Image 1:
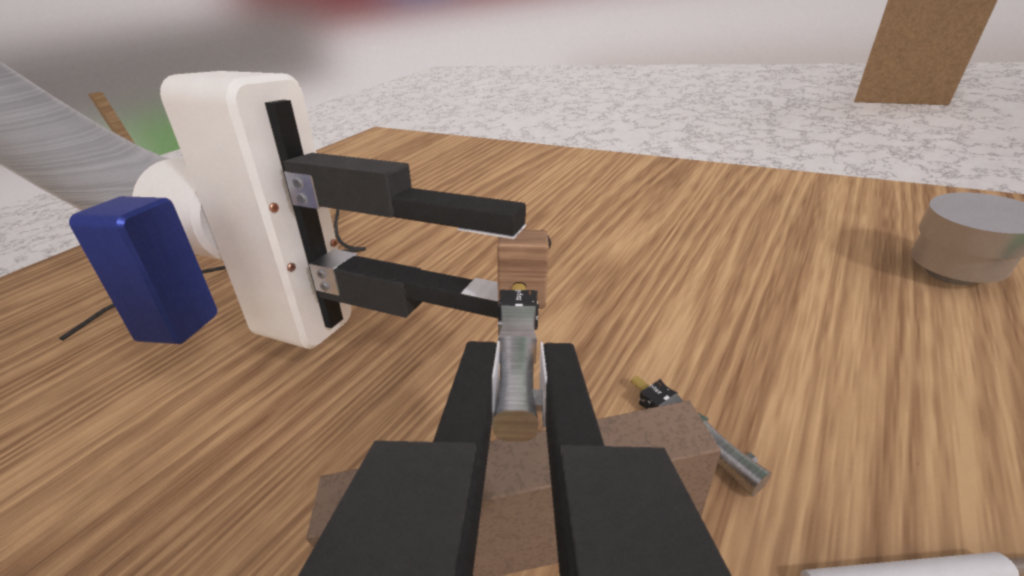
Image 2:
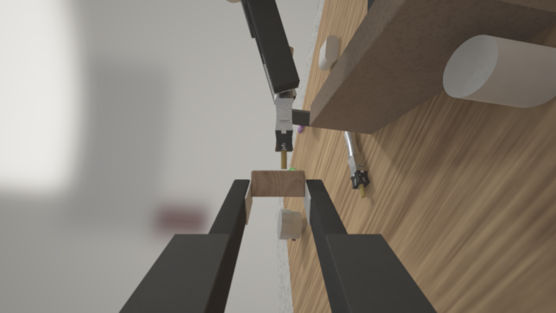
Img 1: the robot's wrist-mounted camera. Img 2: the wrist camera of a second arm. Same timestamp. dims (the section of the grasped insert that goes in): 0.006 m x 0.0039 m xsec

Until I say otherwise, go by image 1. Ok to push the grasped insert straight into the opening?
Yes. It's lined up and straight, so guide it straight in.
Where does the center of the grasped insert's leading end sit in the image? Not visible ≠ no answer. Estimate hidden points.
[518, 286]
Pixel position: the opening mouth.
[519, 286]
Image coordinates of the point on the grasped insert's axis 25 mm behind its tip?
[518, 319]
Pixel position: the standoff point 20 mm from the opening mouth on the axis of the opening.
[518, 311]
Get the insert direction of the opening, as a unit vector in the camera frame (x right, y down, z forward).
[0.03, -0.51, 0.86]
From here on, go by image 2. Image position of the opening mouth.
[283, 170]
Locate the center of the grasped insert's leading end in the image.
[283, 169]
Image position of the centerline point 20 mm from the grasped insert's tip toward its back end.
[283, 138]
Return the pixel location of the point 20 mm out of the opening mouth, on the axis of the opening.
[283, 139]
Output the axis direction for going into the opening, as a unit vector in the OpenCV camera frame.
[0.00, 1.00, -0.06]
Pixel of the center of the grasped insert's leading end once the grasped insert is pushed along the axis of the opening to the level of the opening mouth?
[283, 170]
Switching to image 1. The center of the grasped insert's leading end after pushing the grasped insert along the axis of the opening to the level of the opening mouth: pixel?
[518, 286]
